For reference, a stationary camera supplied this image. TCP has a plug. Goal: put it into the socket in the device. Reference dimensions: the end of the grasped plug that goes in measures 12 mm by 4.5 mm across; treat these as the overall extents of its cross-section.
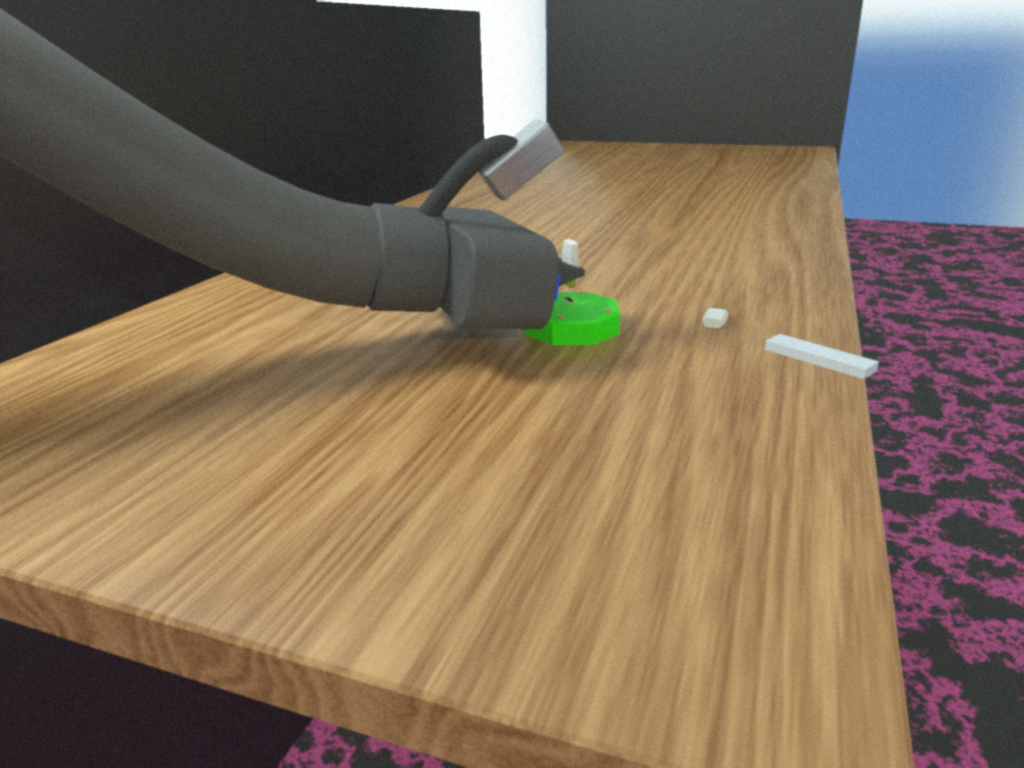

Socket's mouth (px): (568, 299)
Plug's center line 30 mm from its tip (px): (570, 246)
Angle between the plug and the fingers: 81°
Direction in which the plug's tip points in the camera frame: [0.00, 0.89, 0.46]
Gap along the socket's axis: 10 mm
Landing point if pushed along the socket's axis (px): (569, 298)
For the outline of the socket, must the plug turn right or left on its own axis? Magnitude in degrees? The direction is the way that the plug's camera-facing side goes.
Unclear from this view: probably between 17° left and 13° right. A closer look or another angle would help.
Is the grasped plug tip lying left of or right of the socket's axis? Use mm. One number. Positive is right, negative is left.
0
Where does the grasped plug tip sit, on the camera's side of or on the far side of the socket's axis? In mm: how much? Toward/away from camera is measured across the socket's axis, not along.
Unclear from this view: probably between 3 mm to the camera's side and 7 mm to the far side. I'd look again from closer, or from another side.
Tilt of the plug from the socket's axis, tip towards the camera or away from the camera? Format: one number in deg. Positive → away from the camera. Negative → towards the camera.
2
